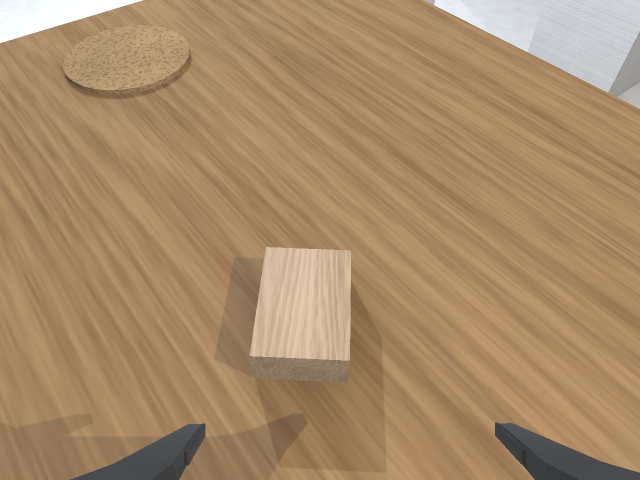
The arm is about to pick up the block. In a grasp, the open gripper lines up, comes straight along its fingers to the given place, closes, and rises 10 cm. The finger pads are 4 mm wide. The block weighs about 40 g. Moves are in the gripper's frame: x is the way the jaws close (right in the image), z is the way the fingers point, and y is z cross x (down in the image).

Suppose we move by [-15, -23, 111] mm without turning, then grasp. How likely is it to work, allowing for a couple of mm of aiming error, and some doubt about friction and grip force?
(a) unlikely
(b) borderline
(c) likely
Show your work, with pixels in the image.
Open fingertips: [224, 306] and [392, 305]
Their height above the table: 4 mm
Way in: clear.
The fingers overlap it by 27 mm from their tips.
Width at the pads: 45 mm
Once gripped, the pads press on it head-on.
Weight: about 40 g
Center of mass: [304, 311]
The pads can hold that.
Answer: c

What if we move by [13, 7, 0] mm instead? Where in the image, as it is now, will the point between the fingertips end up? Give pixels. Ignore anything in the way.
[391, 451]

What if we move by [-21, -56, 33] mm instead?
[289, 245]

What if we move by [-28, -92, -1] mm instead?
[259, 130]

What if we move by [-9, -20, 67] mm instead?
[319, 326]
